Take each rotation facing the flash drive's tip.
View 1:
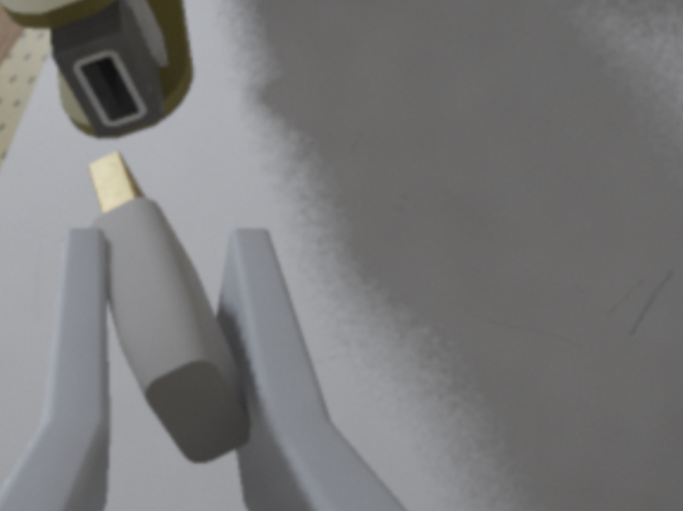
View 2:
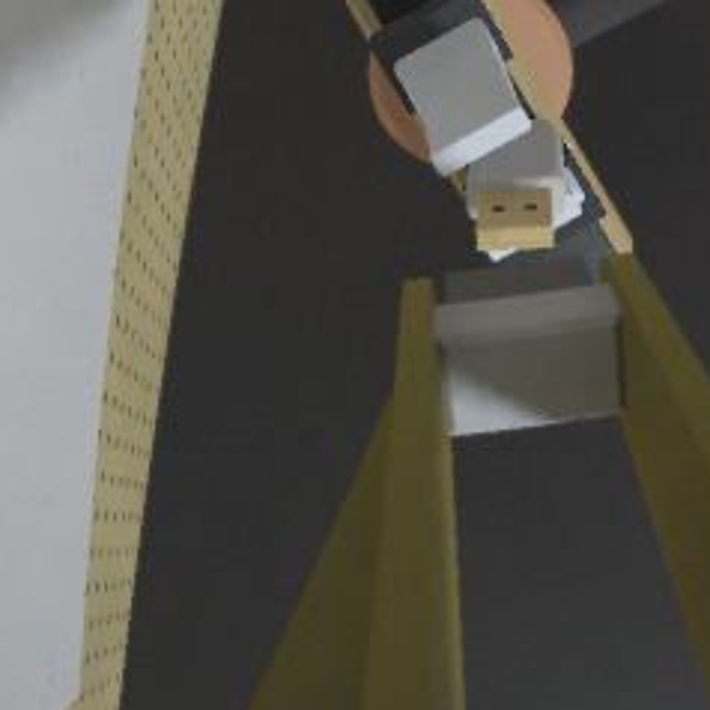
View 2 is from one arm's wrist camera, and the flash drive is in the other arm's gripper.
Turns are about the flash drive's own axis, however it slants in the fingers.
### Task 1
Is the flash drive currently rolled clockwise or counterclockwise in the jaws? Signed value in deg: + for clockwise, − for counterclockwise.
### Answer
+26
